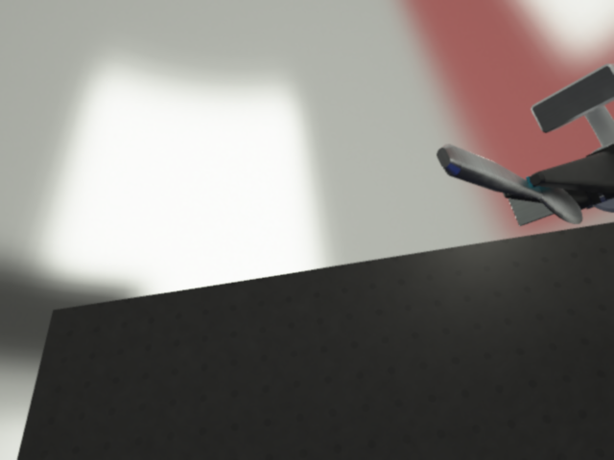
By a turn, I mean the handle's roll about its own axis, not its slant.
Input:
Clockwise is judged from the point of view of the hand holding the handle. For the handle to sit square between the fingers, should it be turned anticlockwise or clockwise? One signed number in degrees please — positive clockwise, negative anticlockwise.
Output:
-12.8
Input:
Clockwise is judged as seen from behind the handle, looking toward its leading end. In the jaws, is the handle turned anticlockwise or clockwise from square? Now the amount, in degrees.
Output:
Clockwise, 12.8°
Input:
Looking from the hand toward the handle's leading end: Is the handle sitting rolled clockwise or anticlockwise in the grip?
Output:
Clockwise
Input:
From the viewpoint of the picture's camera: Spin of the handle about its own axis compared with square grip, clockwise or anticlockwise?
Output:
Anticlockwise
